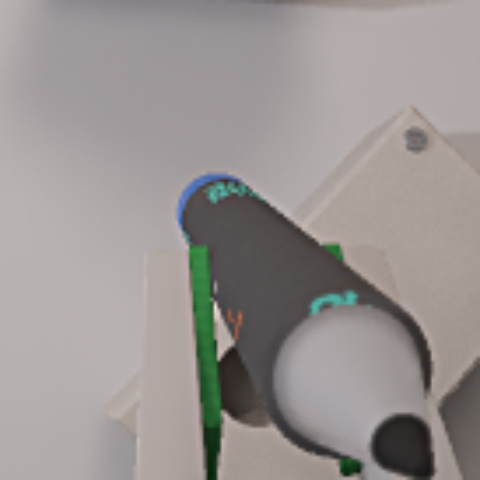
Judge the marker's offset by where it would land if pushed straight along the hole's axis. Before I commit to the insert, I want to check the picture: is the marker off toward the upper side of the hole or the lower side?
It's off toward the upper side in the picture.
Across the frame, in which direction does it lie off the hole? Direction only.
left
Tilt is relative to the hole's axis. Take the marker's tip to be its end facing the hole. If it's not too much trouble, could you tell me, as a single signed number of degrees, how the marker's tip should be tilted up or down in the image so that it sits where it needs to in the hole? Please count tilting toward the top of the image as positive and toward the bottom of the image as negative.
-13°
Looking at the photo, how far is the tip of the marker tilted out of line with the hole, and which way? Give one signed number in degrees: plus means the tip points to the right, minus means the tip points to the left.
3°
